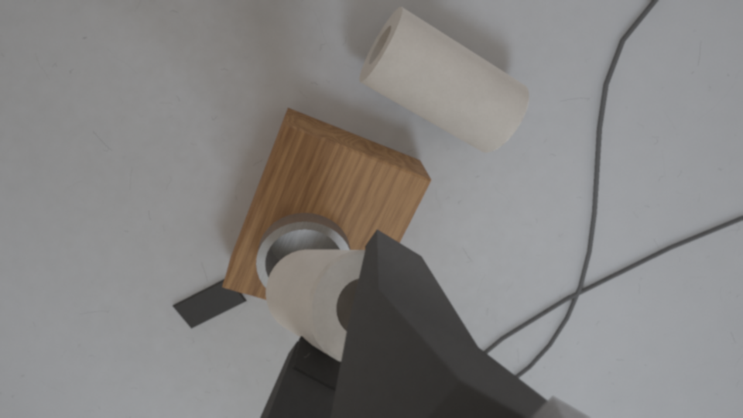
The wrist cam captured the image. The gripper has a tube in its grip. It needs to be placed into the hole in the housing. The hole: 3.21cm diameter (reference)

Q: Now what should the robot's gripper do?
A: Swing the tube's tail end 15° left and 29° to the far side, pivoting on its tip. Shift the tube 1 mm left and 1 mm to the near side. Then push it straight in.

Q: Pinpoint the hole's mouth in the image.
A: [304, 264]

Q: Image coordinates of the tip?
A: [307, 291]

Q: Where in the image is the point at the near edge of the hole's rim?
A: [304, 229]

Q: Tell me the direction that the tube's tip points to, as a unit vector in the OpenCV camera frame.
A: [-0.37, 0.07, 0.93]

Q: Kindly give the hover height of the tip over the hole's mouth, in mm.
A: 18 mm

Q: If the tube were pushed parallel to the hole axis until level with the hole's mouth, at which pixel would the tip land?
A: [307, 266]
